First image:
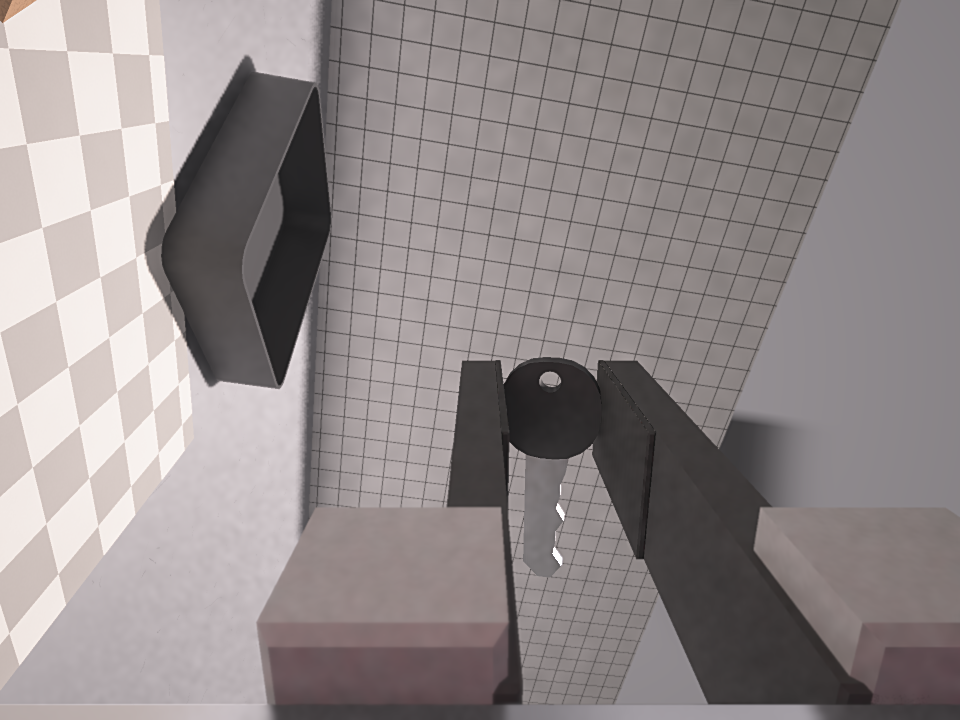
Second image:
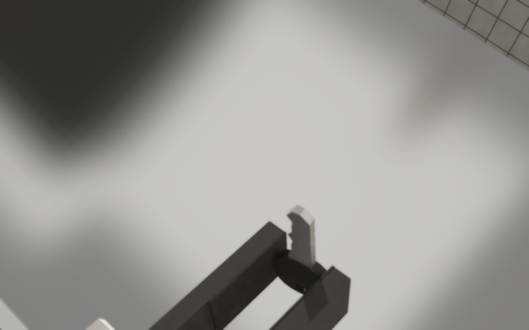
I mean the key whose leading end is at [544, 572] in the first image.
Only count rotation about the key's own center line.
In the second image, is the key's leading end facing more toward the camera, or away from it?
Toward

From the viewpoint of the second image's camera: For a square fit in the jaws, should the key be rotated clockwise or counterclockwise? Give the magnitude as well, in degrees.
Clockwise, 12 degrees
